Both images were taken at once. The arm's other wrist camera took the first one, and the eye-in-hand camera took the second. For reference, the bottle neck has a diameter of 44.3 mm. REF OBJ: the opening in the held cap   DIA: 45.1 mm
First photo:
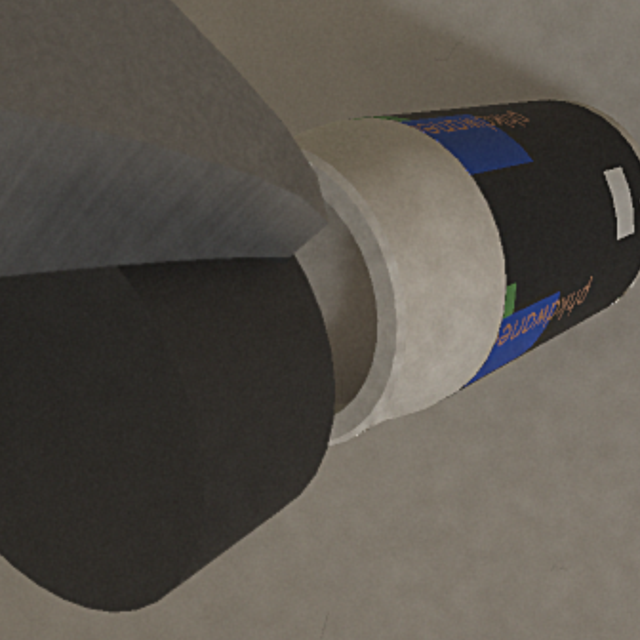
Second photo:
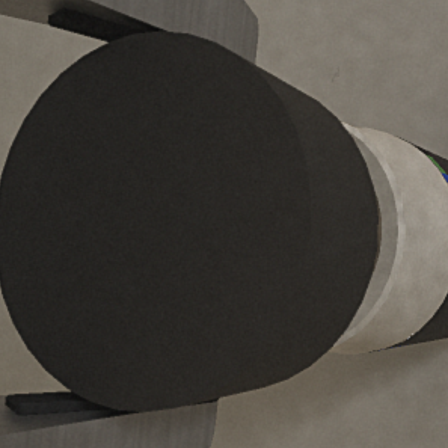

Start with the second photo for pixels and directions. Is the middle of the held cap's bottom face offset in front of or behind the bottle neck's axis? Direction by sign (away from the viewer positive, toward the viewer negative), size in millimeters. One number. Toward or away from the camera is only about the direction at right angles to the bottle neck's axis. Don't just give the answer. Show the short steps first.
The second photo: leading end at [234, 232], bottle neck at [292, 232]
The first photo: leading end at [175, 343], bottle neck at [274, 301]
Let g be the gap along the axis, d the offset away from the second photo's camera, and s the offset downward in the second photo
s ≈ 1.2 mm
In the second photo it looks 9.1 mm out along the axis: 0.55 g + 0.83 d - 0.01 s = 9.1
In the first photo it looks 1.3 mm across the axis (down is positive): -0.97 d + 0.26 s = 1.3
Solving: g = 18.1 mm, d = -1.0 mm
Answer: -1.0
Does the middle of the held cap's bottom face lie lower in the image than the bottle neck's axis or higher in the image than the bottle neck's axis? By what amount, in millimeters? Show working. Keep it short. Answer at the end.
Leading end at [234, 232], bottle neck at [292, 232]
Gap along the axis ≈ 18.0 mm
Pushed straight on, it lands at [296, 239]
Its miss has a component of 6.5 px toward the bottom of the picture
Scale that way ≈ 5.47 px/mm
Offset = 6.5 / 5.47 = 1.2 mm
Answer: lower, 1.2 mm
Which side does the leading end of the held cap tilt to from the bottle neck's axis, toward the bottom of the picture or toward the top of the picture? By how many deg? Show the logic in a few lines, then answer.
Leading end at [234, 232]
20 mm back along its center line: [149, 220]
If it were straight, that would be at [139, 222]
The difference has a component of 3.4 px toward the top of the picture
At about 7.51 px/mm, that's 3.4 / 7.51 = 0.5 mm
Its tail end leans asin(0.5 / 20) = 1° that way, so its leading end points toward the bottom of the picture
Answer: down, 1 deg
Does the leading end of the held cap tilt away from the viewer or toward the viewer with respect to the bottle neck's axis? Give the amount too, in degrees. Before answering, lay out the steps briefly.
Leading end at [234, 232]
20 mm back along its center line: [149, 220]
If it were straight, that would be at [139, 222]
The difference has a component of 9.5 px toward the viewer
At about 5.74 px/mm, that's 9.5 / 5.74 = 1.7 mm
Its tail end leans asin(1.7 / 20) = 5° that way, so its leading end points away from the viewer
Answer: away, 5 deg
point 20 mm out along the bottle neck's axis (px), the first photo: [163, 337]
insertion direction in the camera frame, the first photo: [0.56, -0.27, 0.78]
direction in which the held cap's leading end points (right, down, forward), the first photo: [0.50, -0.33, 0.80]
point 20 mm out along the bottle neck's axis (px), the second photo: [221, 224]
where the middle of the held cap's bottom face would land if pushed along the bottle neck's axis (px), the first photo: [272, 311]
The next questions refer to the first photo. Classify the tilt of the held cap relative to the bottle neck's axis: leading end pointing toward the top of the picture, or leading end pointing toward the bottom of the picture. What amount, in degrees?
up, 4 deg
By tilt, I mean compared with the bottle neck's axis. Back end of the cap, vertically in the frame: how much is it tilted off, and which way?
4°, down
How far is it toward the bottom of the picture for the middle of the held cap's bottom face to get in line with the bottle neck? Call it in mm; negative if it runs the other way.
-1.2
